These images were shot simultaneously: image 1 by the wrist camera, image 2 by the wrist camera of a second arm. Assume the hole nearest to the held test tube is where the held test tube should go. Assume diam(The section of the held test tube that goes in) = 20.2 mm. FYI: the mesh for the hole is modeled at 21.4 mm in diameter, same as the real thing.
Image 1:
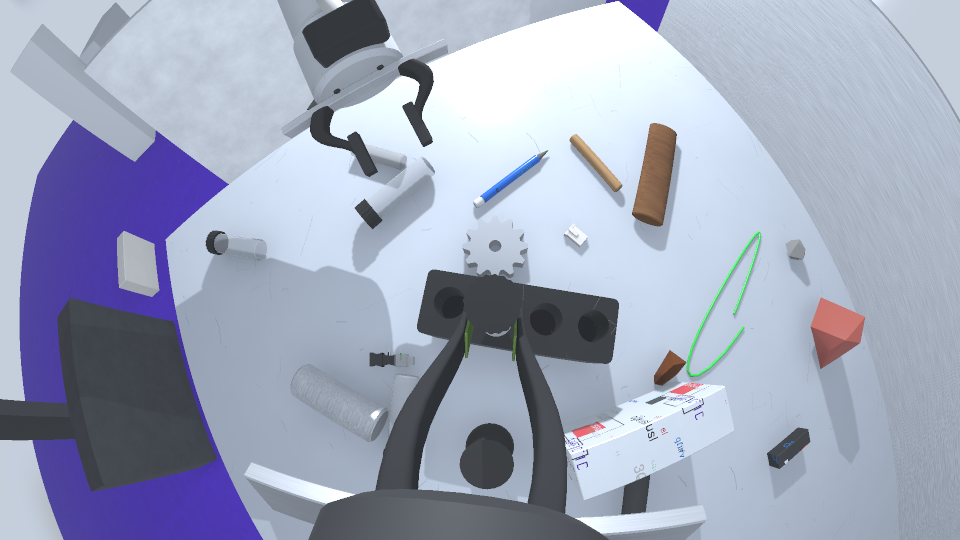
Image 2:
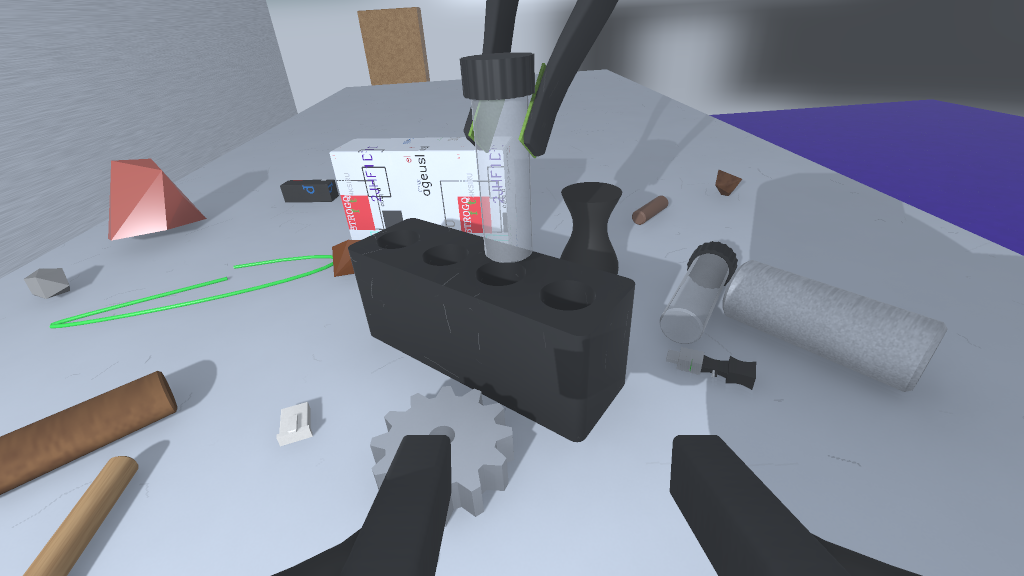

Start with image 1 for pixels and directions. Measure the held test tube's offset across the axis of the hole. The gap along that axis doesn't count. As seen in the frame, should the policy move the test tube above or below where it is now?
Above
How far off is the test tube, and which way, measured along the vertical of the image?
7.0 mm toward the bottom
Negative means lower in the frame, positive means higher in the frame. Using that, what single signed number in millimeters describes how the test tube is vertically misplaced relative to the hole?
-7.0 mm
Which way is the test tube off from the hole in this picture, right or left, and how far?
Left, 0.8 mm
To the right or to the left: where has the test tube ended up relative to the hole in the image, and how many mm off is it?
To the left, 0.8 mm
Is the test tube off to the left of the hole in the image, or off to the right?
It's off to the left.
